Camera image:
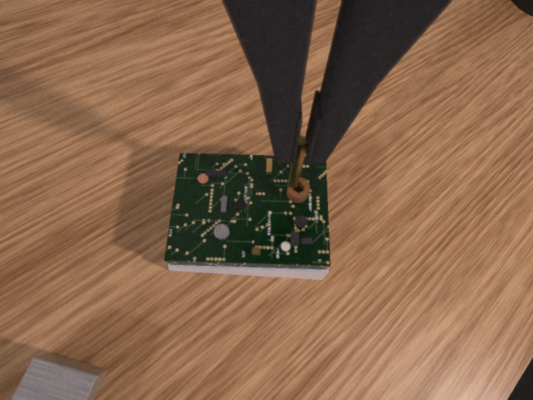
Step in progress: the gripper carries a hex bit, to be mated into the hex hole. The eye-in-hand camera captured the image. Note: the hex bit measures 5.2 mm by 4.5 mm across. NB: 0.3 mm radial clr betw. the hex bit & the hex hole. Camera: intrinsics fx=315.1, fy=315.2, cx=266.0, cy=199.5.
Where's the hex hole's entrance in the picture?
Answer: (298, 187)
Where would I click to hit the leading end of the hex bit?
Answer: (292, 184)
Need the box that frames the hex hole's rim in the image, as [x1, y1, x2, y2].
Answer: [293, 182, 303, 192]
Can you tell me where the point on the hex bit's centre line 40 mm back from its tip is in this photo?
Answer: (300, 143)
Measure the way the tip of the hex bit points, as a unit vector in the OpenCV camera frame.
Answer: [0.00, 0.35, 0.94]
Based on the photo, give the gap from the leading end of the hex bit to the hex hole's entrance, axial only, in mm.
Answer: 1.2 mm
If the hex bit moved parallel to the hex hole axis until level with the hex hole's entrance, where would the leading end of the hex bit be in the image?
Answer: (292, 185)
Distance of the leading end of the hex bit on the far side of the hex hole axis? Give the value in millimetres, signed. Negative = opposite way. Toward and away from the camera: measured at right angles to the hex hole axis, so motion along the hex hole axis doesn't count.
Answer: 0.3
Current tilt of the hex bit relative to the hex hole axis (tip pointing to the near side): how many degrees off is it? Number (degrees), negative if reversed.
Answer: -0.8
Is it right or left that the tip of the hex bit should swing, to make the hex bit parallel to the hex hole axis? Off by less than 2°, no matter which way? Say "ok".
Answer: ok
